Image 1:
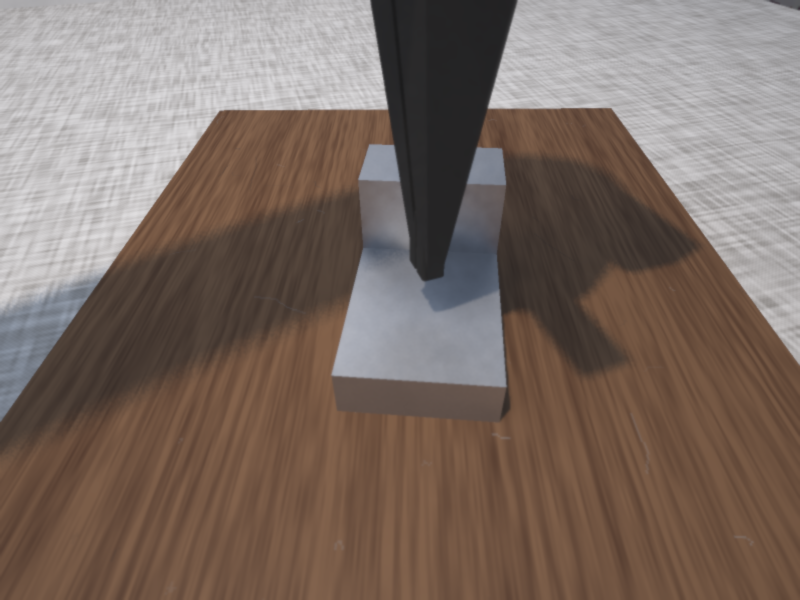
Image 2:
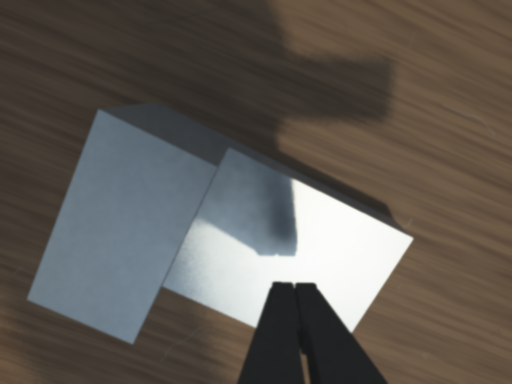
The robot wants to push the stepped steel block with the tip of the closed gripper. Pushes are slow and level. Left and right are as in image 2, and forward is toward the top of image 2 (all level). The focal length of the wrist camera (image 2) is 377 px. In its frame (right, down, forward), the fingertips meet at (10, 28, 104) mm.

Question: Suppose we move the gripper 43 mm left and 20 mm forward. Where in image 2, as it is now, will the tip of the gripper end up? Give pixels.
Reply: (131, 224)

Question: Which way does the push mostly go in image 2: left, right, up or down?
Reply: left

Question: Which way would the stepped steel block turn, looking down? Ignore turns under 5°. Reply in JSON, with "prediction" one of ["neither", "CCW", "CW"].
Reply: {"prediction": "neither"}
